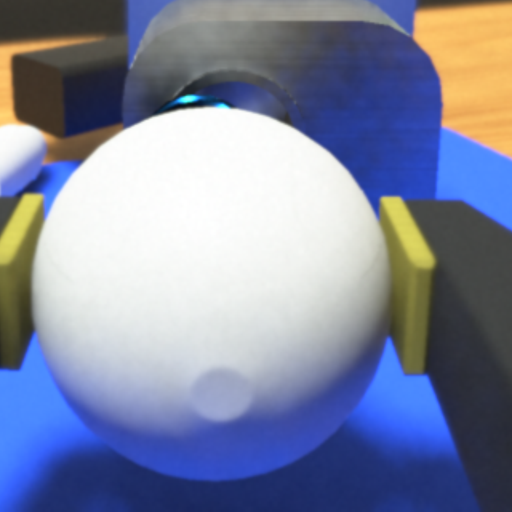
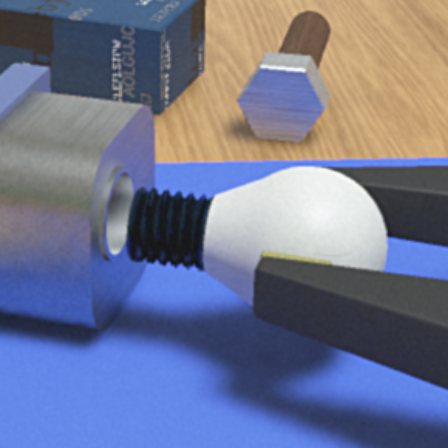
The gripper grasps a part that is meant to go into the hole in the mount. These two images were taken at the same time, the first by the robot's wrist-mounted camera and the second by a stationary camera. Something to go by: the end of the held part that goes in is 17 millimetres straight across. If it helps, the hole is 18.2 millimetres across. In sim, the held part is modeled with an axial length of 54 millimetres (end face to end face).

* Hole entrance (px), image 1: [232, 142]
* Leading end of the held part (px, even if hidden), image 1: [198, 150]
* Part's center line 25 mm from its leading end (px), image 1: [205, 228]
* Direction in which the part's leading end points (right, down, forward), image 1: [-0.02, -0.27, 0.96]
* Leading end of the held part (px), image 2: [135, 223]
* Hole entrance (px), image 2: [120, 213]
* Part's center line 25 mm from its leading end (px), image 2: [248, 239]
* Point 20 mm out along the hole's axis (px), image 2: [207, 226]
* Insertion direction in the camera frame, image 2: [-0.96, -0.16, 0.22]
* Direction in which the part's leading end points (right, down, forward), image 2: [-0.97, -0.15, 0.17]
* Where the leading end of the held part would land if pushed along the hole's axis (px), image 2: [113, 220]
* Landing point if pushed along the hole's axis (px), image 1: [199, 138]
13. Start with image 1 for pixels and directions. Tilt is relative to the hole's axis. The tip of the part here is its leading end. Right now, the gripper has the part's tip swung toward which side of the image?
Left
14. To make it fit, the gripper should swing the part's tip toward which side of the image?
Right
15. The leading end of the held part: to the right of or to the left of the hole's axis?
Left
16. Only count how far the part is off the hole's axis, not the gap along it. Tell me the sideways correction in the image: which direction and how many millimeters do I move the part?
Right, 5 mm
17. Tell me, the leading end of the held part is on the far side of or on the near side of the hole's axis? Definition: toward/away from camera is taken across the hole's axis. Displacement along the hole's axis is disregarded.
Near side
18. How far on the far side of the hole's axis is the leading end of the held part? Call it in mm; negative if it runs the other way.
-1
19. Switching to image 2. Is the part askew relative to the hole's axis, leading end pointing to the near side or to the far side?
Near side
